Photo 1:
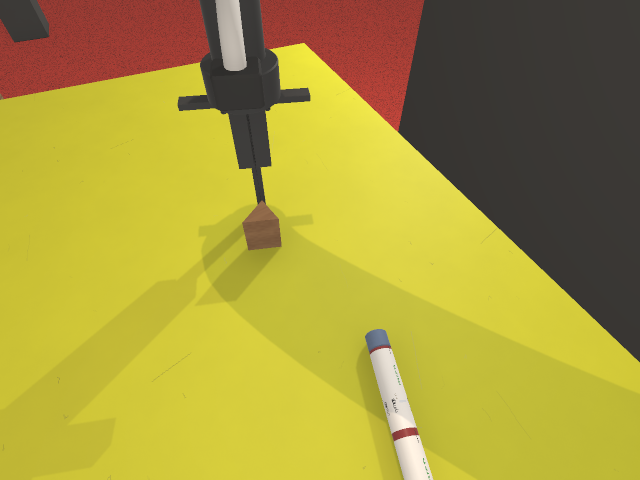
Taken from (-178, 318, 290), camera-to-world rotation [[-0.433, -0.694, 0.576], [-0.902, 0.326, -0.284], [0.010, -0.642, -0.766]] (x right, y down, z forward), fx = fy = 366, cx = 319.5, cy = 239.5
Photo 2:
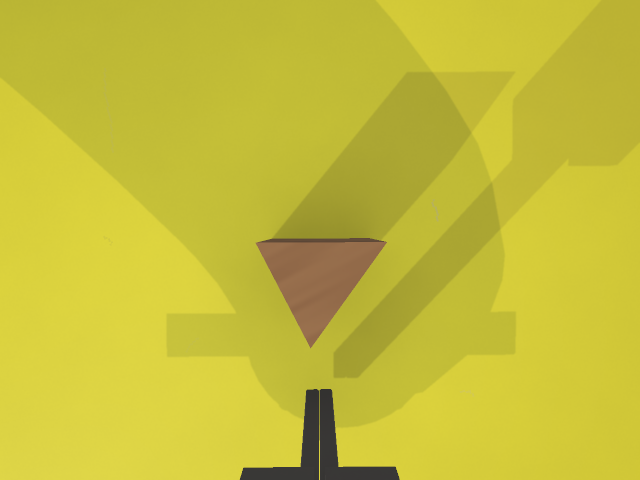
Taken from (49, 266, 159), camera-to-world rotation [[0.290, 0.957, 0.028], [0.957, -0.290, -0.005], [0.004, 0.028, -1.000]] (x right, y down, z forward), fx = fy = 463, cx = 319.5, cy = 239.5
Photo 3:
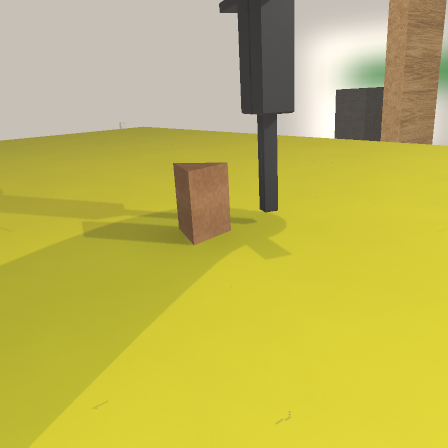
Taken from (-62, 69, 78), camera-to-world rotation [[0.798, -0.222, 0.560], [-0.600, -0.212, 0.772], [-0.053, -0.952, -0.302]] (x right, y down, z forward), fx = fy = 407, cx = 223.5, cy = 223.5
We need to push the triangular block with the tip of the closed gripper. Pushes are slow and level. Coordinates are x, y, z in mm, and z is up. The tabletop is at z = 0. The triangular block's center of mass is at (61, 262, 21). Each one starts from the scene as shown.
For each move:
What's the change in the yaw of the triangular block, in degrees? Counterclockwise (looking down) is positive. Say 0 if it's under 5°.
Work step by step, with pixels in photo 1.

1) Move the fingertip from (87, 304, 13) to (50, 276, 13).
Center of mass: (263, 228)
Path: (216, 228) to (254, 245)
Looking along the push, its line passes 18 mm right of the center of mass.
Pushing on the right turns it counterclockwise.
Answer: 32

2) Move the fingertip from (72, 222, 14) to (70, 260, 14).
Center of mass: (263, 228)
Path: (297, 213) to (262, 226)
Looking along the push, its line passes 9 mm right of the center of mass.
Pushing on the right turns it counterclockwise.
Answer: 33
